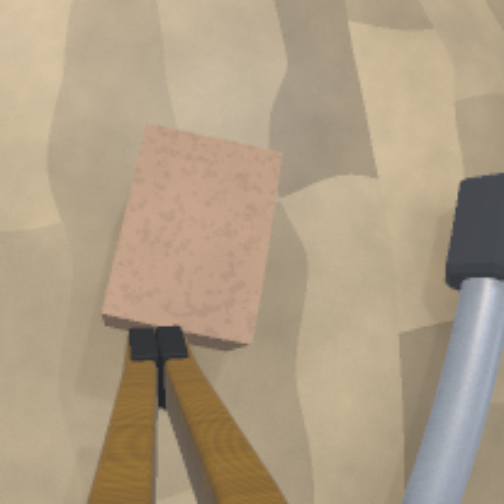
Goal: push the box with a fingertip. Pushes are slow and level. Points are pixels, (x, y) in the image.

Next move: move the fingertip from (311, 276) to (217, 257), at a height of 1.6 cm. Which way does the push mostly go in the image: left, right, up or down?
left

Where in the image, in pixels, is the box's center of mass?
(189, 245)

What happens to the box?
It slides along with almost no turn.
